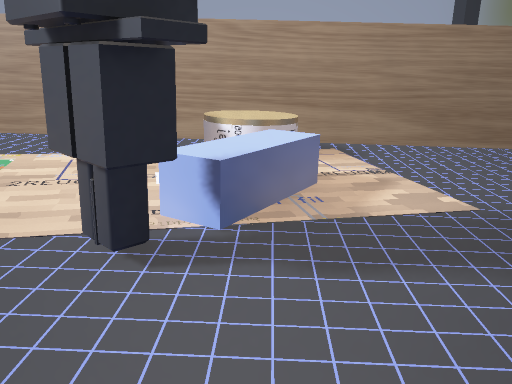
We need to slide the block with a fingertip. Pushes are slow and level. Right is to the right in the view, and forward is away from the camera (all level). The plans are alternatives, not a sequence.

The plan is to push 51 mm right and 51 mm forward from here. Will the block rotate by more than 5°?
Yes.

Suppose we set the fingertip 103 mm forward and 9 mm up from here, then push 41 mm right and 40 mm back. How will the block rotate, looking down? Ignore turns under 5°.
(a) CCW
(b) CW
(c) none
a

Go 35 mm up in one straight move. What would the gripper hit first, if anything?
Nothing

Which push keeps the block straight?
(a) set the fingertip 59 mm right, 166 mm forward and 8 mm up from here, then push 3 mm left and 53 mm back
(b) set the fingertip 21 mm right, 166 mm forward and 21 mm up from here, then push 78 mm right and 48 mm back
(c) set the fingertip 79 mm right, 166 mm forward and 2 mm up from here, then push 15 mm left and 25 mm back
(c)

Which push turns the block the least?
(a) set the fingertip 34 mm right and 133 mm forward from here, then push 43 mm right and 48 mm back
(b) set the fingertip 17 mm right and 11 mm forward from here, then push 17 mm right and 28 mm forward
(b)

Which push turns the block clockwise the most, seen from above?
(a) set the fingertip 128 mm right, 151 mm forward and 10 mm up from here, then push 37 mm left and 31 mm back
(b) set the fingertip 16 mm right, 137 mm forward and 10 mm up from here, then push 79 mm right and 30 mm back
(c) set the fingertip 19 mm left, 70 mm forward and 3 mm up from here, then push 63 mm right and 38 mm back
(b)

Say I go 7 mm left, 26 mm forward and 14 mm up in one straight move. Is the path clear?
Yes.

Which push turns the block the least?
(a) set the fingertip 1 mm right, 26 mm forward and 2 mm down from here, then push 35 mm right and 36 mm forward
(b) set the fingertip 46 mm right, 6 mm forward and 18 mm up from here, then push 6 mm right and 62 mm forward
(a)
